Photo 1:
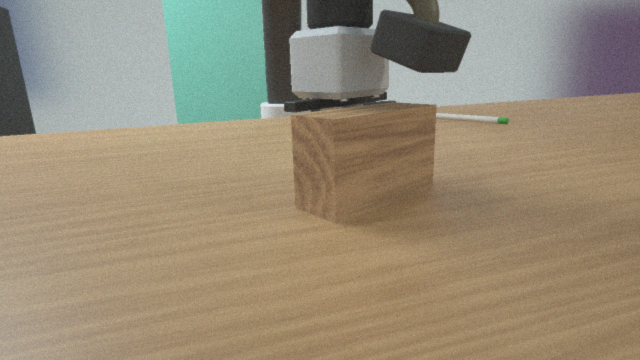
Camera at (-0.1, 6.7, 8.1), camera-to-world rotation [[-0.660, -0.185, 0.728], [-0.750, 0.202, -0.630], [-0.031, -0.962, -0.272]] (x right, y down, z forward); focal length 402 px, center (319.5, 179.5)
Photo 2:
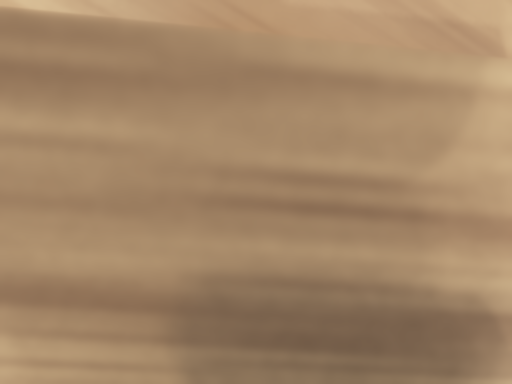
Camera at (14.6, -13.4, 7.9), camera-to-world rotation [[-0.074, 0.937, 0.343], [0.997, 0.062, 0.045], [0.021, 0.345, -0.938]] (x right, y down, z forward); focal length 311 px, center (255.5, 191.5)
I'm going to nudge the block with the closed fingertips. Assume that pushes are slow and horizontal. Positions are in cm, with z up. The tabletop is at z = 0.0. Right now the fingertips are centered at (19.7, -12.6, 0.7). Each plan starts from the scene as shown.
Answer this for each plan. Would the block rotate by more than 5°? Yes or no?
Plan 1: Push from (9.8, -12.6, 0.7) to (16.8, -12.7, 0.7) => Yes
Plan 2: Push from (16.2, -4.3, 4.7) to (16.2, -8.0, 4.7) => No
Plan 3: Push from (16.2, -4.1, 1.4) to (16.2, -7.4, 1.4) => No
